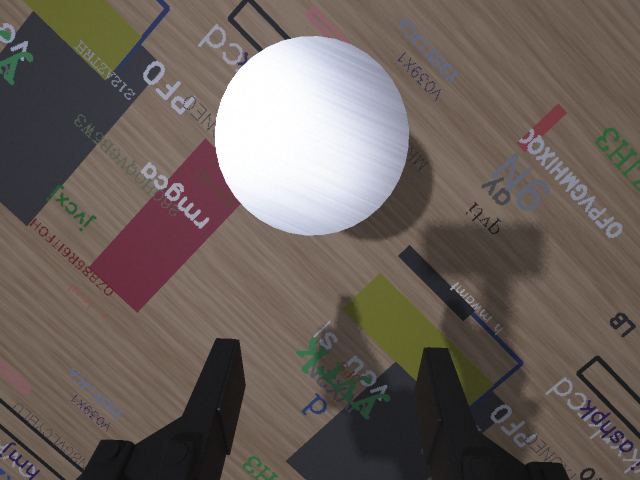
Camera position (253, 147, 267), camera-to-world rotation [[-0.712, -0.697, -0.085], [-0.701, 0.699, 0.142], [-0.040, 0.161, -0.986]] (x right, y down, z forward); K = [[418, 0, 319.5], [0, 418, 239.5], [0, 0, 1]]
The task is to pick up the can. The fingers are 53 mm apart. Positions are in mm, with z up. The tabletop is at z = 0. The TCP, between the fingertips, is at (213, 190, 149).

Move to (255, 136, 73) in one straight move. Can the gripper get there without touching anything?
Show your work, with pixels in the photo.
Path of the gripper's tip: (330, 367) to (350, 150)
Height above the table: 149 mm to 73 mm
After 46 mm, a finger hits the can at (267, 221).
Answer: No.
